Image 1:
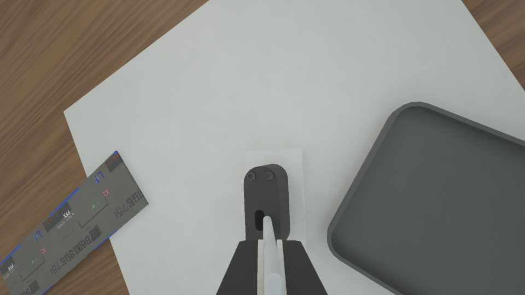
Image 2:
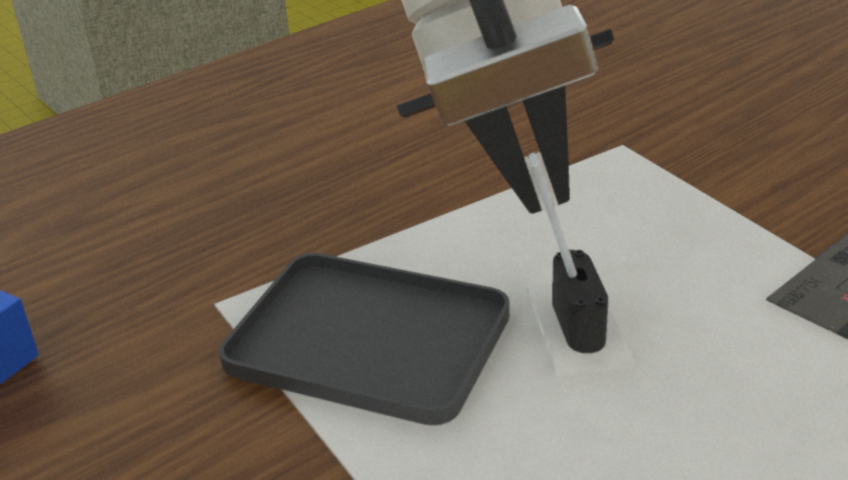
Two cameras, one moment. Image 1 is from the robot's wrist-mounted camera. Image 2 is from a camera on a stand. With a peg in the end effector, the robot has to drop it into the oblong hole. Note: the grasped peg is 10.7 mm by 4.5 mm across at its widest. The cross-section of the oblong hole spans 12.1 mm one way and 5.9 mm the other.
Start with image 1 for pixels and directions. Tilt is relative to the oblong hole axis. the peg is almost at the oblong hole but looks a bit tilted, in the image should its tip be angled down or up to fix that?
its tip should be angled up.
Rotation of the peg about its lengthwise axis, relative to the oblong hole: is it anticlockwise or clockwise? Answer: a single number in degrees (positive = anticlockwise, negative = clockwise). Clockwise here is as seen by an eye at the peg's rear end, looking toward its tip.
-2
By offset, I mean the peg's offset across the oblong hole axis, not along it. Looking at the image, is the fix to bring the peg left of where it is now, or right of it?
The fix is to bring it left.
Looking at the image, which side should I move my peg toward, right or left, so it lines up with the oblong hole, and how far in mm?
Left, 4.6 mm
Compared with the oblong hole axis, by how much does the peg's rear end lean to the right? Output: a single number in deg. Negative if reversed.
16
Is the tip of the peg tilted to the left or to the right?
The tip is tilted to the left.
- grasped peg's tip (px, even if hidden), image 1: (267, 225)
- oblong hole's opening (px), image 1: (259, 220)
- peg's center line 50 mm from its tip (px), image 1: (270, 255)
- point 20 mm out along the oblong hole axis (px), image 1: (247, 231)
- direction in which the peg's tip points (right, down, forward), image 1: [0.00, 0.12, 0.99]
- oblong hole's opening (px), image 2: (580, 274)
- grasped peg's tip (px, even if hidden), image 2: (571, 271)
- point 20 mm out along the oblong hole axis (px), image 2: (582, 243)
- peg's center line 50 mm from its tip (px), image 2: (548, 203)
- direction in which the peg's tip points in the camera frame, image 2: [0.31, 0.70, 0.64]
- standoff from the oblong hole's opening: 1.0 mm
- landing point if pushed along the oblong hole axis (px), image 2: (571, 272)
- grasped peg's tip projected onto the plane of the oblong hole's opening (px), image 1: (267, 224)
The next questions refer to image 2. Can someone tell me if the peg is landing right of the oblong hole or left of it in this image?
It's landing left of it.
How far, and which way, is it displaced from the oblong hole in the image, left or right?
5.0 mm left
